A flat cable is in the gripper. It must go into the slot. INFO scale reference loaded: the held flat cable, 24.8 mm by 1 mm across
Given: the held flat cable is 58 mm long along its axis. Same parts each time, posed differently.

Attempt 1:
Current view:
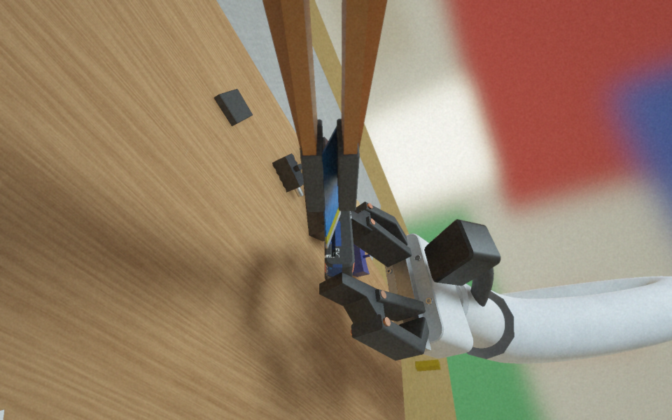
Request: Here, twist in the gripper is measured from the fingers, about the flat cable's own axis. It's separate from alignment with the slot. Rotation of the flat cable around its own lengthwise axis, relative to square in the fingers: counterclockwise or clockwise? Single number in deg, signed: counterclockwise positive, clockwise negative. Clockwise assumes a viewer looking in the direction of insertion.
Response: -18

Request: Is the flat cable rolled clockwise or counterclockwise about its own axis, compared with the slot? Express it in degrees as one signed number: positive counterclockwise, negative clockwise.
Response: -18
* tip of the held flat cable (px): [333, 229]
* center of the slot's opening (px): [333, 236]
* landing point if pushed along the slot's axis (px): [333, 236]
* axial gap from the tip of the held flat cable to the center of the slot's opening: 0.0058 m

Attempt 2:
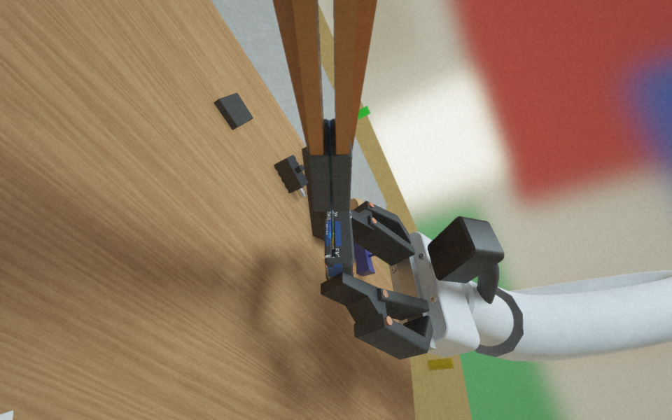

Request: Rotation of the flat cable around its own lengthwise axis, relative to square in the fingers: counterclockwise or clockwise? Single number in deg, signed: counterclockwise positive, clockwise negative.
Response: 0

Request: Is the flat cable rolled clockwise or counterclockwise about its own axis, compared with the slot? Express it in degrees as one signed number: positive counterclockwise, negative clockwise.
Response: 0
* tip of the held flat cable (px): [332, 229]
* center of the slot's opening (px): [332, 236]
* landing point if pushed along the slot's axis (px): [332, 236]
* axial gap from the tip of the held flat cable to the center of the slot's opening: 0.0062 m

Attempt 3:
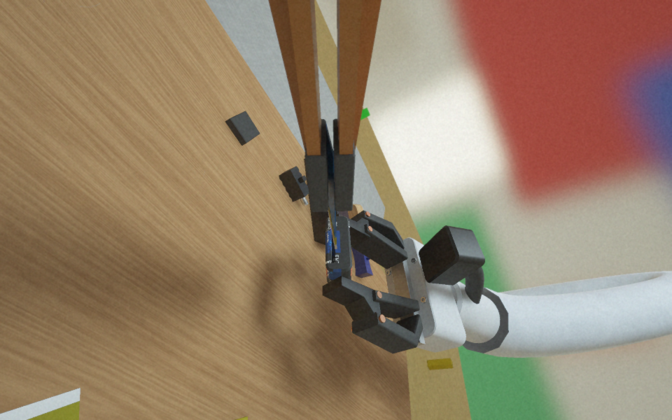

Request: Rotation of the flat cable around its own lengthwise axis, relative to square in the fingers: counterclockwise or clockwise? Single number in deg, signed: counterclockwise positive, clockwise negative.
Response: 8

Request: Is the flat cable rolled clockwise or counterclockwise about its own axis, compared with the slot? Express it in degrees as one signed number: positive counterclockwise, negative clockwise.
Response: 8
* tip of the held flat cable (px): [332, 230]
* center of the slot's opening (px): [333, 244]
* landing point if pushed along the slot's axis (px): [333, 255]
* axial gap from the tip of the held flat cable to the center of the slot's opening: 0.0259 m

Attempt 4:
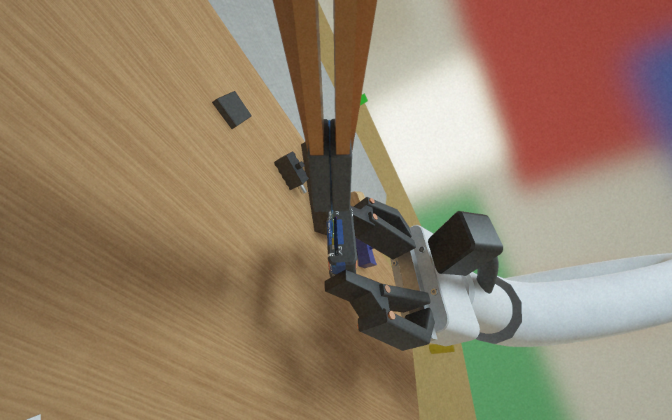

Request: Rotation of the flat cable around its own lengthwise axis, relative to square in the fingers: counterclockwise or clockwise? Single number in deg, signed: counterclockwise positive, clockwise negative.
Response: 0

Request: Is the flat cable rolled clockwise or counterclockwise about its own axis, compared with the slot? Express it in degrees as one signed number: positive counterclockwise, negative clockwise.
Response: -1
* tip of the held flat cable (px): [332, 229]
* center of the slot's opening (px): [335, 235]
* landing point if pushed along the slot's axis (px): [333, 238]
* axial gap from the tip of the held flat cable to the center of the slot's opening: 0.0083 m

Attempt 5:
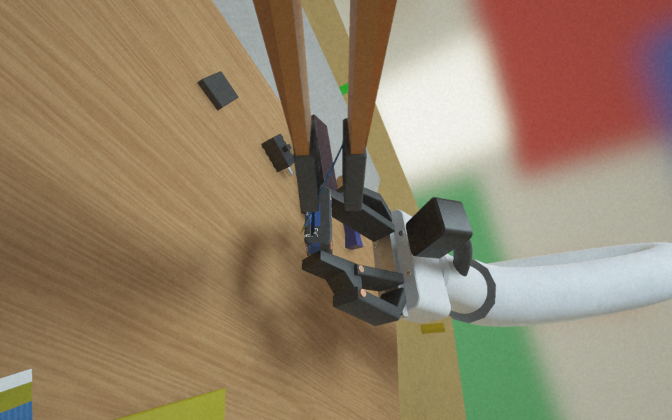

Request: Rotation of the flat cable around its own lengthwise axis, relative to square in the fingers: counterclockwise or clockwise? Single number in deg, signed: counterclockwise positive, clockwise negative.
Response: -21

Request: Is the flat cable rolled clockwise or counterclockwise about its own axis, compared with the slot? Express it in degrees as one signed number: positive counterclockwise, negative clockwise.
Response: -20
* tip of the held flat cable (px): [309, 214]
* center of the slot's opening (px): [312, 217]
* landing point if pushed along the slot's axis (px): [311, 225]
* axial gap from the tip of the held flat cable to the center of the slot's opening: 0.0111 m

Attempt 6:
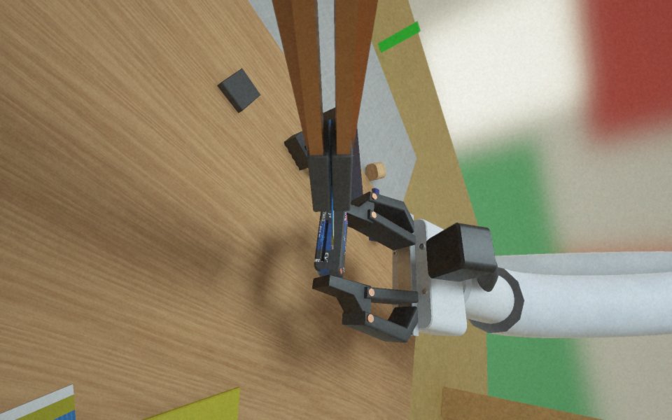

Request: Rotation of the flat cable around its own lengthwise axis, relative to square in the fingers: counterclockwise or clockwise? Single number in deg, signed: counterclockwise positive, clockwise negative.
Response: -1

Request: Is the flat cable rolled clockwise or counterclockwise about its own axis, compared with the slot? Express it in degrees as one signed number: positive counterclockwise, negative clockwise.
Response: 6
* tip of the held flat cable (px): [332, 229]
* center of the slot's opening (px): [324, 240]
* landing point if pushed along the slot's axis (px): [335, 239]
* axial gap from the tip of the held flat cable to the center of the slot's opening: 0.0146 m

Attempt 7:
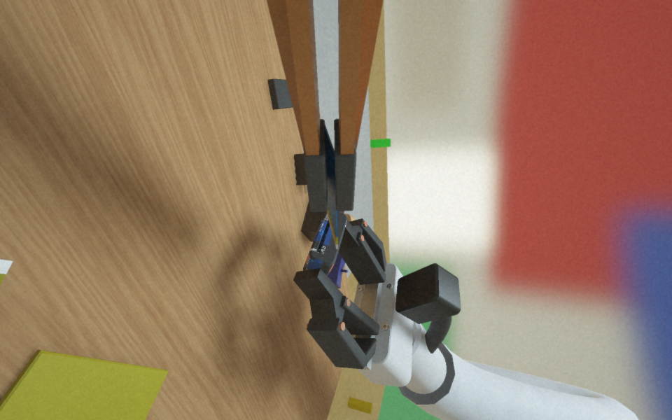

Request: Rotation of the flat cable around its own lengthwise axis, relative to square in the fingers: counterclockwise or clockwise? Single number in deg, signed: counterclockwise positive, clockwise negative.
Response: 11

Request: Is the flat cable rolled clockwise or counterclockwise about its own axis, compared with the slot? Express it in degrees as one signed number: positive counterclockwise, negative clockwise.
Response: 27
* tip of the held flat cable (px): [332, 229]
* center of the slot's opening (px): [324, 235]
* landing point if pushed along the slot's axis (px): [324, 247]
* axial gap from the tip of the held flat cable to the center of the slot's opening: 0.0176 m

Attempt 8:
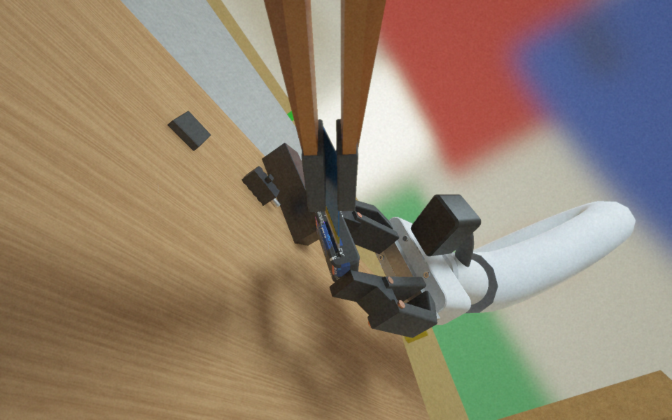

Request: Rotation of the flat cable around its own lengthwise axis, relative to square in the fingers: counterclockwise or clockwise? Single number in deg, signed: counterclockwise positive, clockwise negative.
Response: 16

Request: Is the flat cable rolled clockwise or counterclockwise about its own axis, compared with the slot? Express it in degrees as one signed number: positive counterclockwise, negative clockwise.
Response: 0
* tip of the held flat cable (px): [331, 229]
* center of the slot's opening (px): [332, 238]
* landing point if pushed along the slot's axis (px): [332, 238]
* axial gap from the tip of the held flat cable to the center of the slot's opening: 0.0082 m
